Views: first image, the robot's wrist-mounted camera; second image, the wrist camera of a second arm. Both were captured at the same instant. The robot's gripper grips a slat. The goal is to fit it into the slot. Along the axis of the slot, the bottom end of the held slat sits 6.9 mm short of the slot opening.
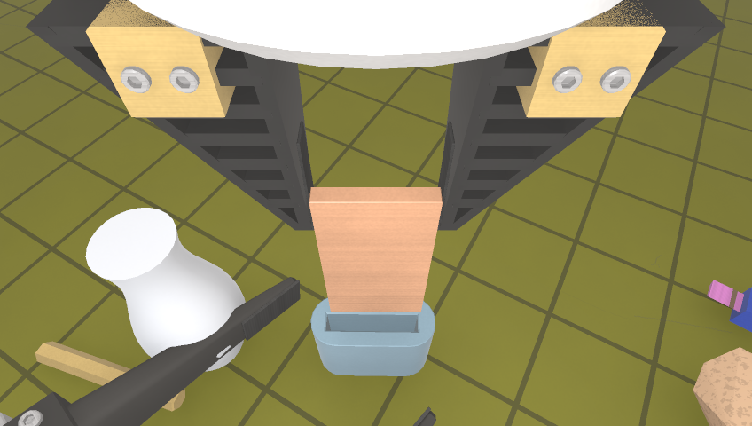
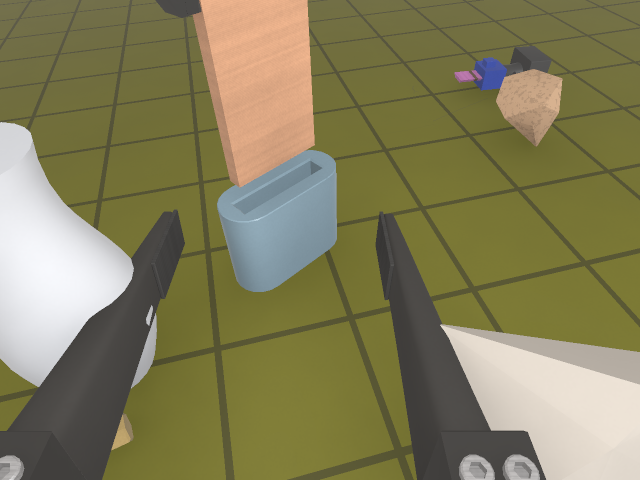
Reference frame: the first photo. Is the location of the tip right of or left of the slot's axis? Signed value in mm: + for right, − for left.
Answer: 1.6

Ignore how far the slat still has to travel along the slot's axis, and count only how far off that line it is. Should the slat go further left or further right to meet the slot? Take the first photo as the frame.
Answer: left

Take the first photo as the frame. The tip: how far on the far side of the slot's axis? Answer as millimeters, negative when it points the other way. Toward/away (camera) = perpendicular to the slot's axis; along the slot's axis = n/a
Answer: 3.7

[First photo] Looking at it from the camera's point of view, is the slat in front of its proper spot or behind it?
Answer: behind
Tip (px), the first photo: (375, 306)
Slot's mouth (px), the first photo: (372, 322)
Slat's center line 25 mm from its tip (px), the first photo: (375, 274)
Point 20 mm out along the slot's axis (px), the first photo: (371, 299)
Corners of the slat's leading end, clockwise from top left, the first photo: (331, 299), (420, 299), (420, 312), (330, 312)
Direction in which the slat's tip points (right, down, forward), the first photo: [0.00, 0.59, 0.81]
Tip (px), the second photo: (274, 162)
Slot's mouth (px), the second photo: (279, 184)
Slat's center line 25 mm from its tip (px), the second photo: (265, 97)
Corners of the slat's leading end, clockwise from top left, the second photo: (230, 181), (304, 139), (314, 145), (239, 188)
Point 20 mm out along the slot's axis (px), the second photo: (273, 136)
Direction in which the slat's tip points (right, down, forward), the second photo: [0.03, 0.70, 0.72]
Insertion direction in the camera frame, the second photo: [0.03, 0.70, 0.72]
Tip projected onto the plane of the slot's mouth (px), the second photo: (276, 178)
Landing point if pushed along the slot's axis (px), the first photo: (375, 313)
